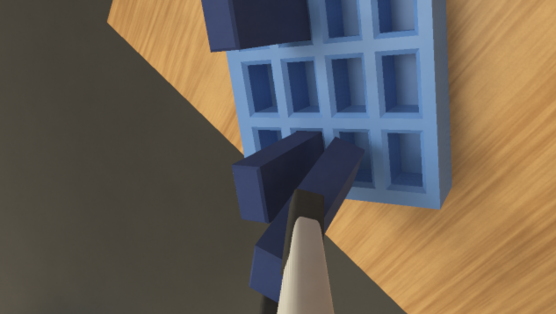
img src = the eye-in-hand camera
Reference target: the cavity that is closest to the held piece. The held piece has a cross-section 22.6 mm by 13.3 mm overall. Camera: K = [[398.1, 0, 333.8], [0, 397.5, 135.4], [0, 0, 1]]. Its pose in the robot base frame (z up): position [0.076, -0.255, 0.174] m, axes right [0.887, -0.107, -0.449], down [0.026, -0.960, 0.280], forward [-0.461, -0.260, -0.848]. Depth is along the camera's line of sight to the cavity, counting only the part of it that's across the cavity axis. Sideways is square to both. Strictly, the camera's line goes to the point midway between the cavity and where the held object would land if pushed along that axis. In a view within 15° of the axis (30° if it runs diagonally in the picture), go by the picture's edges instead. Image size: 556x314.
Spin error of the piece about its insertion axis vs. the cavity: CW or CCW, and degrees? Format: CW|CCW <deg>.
CW 27.1
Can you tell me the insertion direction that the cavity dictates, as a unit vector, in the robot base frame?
[0.00, 0.00, -1.00]
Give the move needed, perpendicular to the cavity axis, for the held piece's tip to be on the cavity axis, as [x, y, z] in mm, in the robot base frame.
[0.2, -1.8, 0.0]
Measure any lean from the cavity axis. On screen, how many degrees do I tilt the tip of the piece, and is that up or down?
12.8°, down
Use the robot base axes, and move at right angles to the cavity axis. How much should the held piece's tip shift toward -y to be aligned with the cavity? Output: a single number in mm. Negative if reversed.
1.8
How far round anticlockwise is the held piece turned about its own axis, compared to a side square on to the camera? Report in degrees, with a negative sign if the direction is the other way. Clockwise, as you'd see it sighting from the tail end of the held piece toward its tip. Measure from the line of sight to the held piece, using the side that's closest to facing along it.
11.1
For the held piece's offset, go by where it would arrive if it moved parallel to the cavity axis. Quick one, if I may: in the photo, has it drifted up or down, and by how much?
Up, 1.5 mm
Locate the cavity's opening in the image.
[353, 158]
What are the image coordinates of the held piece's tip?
[344, 161]
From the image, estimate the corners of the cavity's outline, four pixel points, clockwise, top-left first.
[337, 132], [366, 133], [370, 184], [342, 181]
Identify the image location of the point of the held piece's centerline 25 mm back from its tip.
[319, 199]
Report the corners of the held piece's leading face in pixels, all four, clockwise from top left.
[337, 137], [363, 149], [350, 183], [327, 172]
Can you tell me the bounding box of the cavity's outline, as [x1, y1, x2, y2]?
[337, 132, 370, 184]
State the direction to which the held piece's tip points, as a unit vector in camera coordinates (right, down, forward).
[0.39, -0.52, 0.76]
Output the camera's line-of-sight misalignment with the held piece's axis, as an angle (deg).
42.9°
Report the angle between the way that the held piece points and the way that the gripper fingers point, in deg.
24.7°
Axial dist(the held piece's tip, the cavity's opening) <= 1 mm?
no
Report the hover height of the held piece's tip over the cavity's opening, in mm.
8.7 mm
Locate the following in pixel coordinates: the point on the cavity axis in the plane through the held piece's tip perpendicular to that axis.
[345, 165]
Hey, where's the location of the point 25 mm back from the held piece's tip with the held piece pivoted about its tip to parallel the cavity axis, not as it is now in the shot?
[315, 184]
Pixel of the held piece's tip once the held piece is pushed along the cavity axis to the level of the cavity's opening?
[353, 154]
